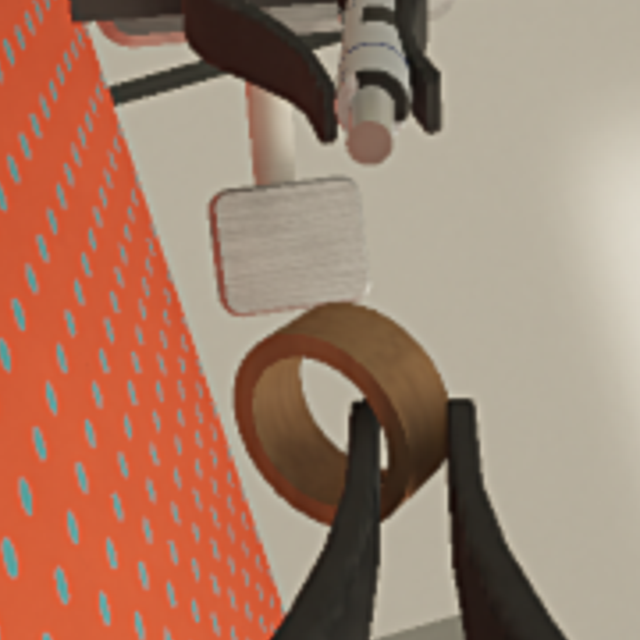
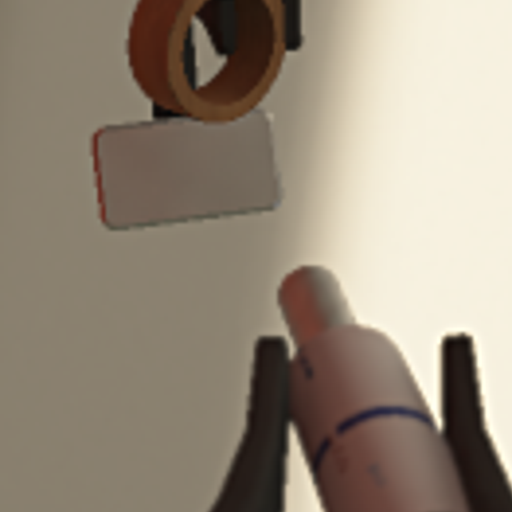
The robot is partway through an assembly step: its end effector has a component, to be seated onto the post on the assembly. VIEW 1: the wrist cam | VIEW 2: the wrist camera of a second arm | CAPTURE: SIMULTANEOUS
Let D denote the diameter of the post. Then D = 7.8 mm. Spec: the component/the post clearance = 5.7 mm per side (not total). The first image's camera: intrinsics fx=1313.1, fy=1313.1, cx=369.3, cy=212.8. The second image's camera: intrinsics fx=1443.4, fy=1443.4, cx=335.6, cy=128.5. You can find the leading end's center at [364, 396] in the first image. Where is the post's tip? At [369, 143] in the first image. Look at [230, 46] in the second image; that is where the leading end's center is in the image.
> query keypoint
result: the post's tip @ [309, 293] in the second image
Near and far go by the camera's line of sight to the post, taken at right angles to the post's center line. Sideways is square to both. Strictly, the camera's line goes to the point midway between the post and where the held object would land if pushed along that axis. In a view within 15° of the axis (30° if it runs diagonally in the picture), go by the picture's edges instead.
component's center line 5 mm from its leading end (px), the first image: [341, 414]
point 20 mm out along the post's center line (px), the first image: [366, 188]
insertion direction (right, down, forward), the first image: [0.02, -0.39, 0.92]
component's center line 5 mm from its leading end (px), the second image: [209, 40]
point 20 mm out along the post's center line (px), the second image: [279, 222]
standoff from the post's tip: 63.5 mm
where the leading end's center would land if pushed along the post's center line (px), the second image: [309, 219]
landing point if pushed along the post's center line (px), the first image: [373, 200]
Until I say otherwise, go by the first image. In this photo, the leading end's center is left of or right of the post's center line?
right
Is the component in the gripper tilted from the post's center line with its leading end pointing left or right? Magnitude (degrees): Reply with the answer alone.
right, 32 degrees
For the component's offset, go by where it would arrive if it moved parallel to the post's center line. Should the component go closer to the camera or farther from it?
Closer
